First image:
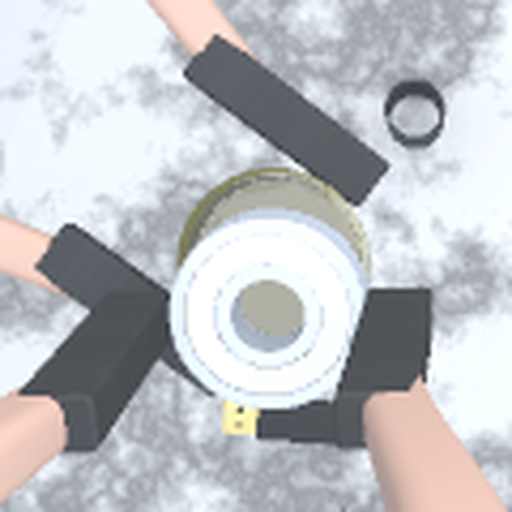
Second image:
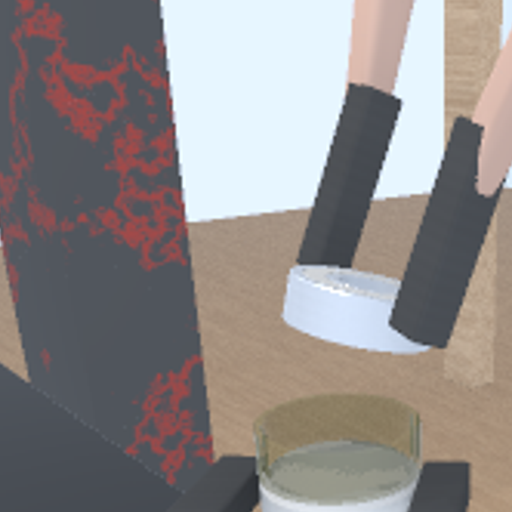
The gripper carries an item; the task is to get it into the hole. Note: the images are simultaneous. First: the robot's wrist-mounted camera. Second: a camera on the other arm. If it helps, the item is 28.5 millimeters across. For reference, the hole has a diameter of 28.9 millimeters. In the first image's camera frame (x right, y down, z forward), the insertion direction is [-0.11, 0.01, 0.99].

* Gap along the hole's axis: 1.70 cm
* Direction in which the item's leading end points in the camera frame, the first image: [-0.07, -0.21, 0.98]
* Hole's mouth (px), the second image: (338, 421)
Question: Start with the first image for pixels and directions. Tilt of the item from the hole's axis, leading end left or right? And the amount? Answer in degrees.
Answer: Right, 2 degrees
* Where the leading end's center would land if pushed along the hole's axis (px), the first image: (286, 299)
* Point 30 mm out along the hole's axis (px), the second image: (331, 268)
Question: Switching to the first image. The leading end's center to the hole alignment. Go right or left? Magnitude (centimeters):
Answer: Left, 0.20 cm
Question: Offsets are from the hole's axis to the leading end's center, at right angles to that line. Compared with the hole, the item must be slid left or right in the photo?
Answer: Left
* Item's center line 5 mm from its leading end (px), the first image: (271, 309)
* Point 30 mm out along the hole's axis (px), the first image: (252, 260)
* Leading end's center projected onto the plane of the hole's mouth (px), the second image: (362, 412)
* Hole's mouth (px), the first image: (274, 262)
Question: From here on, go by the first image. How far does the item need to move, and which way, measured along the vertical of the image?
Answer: 6.0 mm toward the top
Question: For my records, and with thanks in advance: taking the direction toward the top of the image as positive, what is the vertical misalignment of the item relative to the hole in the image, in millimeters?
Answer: -6.0 mm
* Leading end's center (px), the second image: (358, 330)
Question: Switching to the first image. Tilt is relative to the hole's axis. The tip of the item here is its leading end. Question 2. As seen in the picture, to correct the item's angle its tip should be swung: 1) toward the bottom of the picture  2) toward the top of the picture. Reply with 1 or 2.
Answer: 1
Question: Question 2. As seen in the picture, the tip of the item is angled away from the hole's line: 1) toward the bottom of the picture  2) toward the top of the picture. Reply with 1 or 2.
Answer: 2
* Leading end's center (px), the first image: (276, 301)
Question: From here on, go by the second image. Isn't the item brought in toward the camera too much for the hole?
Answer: No
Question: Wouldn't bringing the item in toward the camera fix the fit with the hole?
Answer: Yes
